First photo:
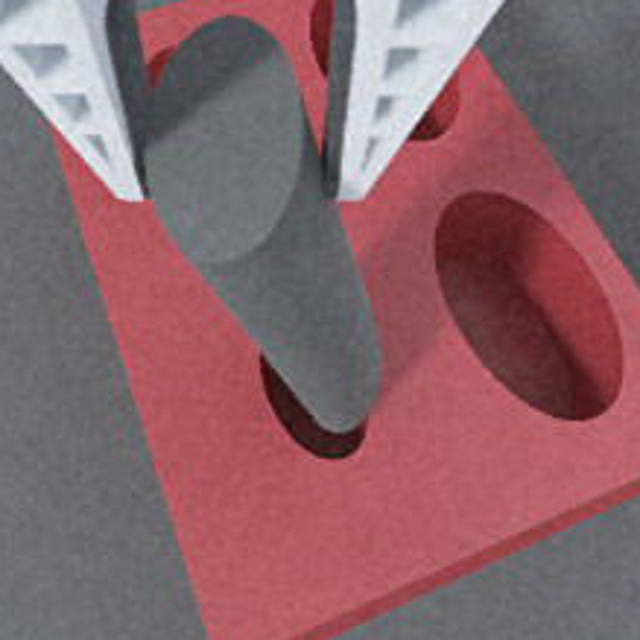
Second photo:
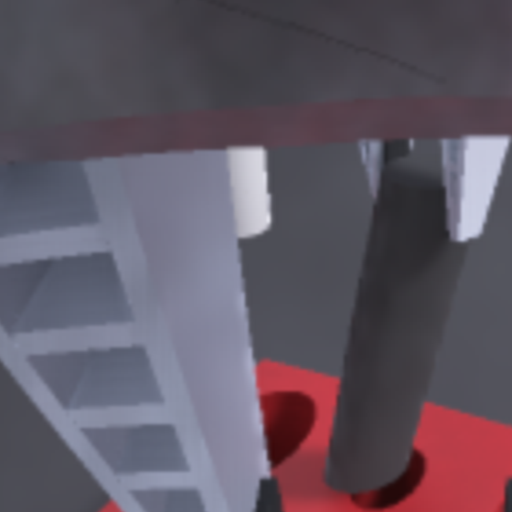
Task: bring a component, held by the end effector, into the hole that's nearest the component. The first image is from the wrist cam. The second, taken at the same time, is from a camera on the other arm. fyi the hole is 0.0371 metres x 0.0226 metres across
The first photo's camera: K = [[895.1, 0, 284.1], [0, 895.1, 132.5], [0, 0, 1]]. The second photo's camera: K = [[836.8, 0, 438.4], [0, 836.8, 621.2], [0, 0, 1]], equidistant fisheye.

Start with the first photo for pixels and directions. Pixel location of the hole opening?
(313, 381)
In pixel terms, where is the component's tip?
(337, 354)
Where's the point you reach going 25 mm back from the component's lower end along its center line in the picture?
(322, 324)
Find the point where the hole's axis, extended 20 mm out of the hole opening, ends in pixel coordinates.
(316, 350)
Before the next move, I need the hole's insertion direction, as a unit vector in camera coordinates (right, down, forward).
[-0.01, 0.56, 0.83]
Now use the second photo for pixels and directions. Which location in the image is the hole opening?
(388, 477)
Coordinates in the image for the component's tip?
(367, 467)
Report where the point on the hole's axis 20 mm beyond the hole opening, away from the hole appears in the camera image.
(387, 430)
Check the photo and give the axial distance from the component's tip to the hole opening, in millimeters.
3.8
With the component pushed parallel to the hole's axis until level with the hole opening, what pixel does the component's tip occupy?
(367, 475)
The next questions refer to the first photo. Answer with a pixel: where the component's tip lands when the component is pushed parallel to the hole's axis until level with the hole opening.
(336, 360)
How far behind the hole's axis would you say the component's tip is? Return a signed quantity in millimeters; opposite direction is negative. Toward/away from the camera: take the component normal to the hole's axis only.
+5.8
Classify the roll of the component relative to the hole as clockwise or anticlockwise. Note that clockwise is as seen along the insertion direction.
Clockwise
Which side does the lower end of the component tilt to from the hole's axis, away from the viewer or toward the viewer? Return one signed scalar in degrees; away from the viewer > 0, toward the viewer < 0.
+8
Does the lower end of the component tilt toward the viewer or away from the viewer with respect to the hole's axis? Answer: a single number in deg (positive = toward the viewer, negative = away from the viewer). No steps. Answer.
-8
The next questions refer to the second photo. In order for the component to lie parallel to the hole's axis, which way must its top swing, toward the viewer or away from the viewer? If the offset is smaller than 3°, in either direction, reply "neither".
Away
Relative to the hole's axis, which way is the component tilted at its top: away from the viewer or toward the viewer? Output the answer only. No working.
Toward
